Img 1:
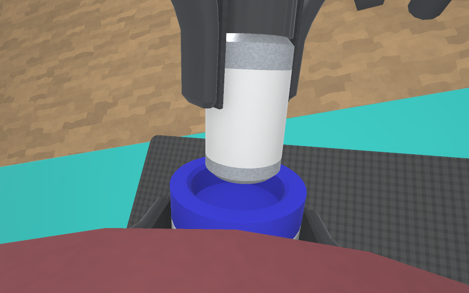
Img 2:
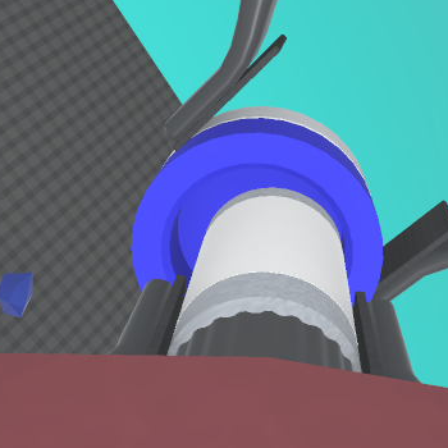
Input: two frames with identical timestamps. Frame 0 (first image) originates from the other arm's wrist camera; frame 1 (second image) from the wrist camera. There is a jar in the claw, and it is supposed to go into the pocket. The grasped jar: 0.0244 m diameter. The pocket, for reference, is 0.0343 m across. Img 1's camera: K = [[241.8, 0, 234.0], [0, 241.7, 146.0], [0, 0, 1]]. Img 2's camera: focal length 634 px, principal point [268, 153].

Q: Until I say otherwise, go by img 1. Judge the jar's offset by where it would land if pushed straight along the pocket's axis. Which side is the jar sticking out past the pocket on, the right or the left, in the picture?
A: right

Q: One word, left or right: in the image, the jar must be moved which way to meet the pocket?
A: left

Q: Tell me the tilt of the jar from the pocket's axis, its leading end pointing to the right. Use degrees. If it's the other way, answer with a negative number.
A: +0.7

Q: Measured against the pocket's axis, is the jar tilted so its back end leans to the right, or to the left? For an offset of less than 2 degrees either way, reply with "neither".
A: neither

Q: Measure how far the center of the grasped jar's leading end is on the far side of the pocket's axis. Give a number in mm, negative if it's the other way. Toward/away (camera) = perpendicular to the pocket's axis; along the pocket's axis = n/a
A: -6

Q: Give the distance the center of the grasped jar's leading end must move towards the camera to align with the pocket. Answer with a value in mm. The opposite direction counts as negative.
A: -6

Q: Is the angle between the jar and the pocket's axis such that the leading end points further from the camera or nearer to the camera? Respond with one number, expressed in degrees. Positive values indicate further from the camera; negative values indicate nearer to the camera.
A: -0.6

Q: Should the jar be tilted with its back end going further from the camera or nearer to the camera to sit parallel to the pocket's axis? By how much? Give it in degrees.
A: nearer, 0.6 degrees
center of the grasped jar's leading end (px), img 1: [242, 168]
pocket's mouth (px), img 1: [238, 179]
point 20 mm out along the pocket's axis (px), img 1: [241, 127]
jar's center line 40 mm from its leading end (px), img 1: [250, 36]
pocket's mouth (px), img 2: [256, 254]
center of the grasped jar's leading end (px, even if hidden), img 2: [272, 247]
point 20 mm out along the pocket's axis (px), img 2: [249, 308]
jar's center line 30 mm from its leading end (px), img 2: [265, 346]
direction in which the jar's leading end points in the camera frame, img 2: [0.04, -0.30, 0.95]
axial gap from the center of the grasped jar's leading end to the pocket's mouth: 7 mm
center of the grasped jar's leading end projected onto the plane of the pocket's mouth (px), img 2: [274, 230]
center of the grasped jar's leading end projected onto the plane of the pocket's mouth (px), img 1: [241, 188]
